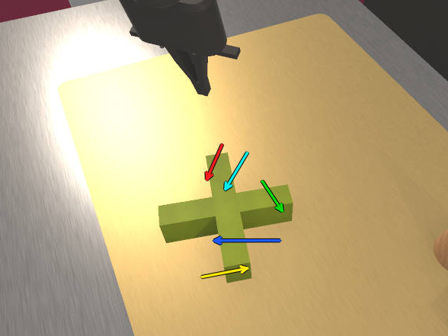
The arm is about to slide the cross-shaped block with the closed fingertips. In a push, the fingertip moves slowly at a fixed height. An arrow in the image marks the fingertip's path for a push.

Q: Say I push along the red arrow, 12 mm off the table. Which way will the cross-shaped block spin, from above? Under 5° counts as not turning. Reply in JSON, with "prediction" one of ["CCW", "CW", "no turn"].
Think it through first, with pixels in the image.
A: The push goes from (222, 144) to (206, 179).
In the image, it goes mostly down.
The center of mass is at (227, 213).
The push's line passes left of the center of mass.
Pushing down, left of the center of mass, turns it counterclockwise.
Answer: {"prediction": "CCW"}
